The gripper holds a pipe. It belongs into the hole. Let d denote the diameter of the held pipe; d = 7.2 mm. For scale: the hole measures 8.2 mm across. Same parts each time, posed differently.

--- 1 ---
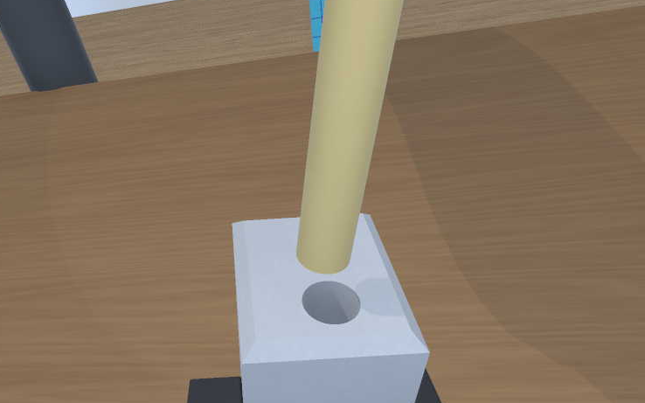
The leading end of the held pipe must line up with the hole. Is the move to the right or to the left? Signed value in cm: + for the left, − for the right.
-0.17
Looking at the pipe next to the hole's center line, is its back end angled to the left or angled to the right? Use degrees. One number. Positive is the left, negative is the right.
-3
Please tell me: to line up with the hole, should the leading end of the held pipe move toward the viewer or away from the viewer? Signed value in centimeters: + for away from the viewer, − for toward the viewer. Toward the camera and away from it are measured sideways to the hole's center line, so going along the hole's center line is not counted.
-0.06
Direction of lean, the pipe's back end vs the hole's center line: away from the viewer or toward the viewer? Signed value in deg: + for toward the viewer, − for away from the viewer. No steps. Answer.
0
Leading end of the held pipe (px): (322, 255)
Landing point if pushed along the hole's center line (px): (319, 297)

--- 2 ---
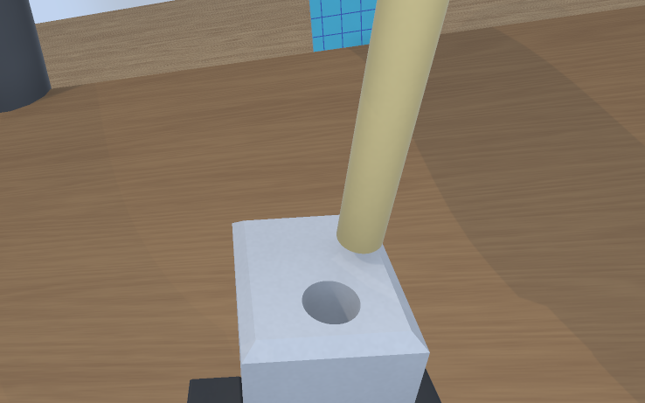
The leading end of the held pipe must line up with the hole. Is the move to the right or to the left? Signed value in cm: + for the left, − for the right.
0.30
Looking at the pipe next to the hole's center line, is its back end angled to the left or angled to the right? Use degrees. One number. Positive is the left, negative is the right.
-3
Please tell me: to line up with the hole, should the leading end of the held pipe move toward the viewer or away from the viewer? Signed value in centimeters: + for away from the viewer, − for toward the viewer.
-1.21
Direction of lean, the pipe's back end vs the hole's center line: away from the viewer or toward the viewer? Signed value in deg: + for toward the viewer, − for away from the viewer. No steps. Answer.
7
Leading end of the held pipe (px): (359, 236)
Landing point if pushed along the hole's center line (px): (357, 249)

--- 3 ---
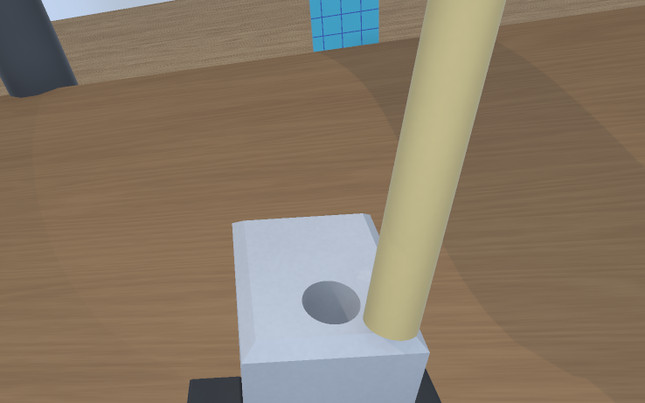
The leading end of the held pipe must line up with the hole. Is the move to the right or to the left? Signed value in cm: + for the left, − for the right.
0.82
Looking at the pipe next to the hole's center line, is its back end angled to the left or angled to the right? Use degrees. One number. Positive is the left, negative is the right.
-2
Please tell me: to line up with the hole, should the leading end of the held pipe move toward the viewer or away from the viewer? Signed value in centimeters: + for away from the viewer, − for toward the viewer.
0.25
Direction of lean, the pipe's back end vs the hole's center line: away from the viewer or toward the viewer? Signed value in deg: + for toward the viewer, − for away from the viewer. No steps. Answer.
-14
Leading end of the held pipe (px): (390, 322)
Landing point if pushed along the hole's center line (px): (389, 327)
